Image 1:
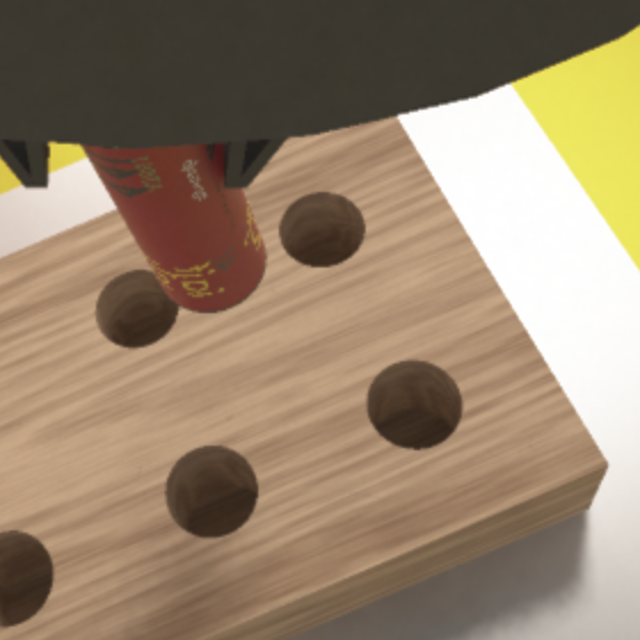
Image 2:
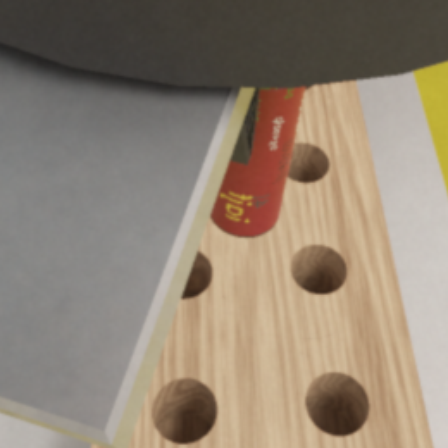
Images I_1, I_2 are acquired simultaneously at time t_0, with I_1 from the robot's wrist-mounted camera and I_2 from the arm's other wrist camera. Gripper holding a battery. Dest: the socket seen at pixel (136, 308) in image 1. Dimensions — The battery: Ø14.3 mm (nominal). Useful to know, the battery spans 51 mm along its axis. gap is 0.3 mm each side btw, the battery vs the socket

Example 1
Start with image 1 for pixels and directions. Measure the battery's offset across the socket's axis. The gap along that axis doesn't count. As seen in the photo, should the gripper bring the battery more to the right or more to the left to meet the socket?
It should bring it more to the left.
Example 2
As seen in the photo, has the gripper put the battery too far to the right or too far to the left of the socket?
It has put it too far to the right.
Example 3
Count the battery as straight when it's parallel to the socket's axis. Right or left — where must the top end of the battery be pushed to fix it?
It must be pushed to the right.
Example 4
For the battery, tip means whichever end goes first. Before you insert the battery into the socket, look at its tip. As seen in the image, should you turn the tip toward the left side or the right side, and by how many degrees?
The left side, 3 degrees
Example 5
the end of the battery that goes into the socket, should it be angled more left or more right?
left
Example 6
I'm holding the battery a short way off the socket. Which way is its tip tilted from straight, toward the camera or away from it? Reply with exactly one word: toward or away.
toward
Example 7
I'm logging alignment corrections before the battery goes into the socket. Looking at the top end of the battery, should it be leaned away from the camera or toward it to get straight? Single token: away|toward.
toward
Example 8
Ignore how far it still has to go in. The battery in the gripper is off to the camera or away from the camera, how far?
To the camera, 23 mm.
